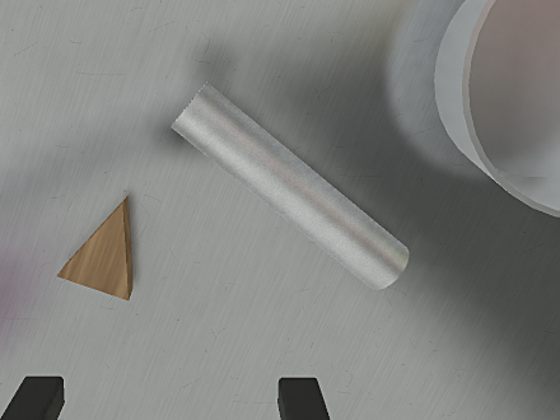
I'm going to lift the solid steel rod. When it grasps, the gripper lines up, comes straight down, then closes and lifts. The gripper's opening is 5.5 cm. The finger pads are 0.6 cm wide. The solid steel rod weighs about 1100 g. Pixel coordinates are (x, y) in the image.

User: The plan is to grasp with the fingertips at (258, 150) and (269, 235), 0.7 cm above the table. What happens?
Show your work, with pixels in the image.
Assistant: Way in: a finger hits the solid steel rod at (255, 157).
Answer: A finger hits the solid steel rod on the way in.
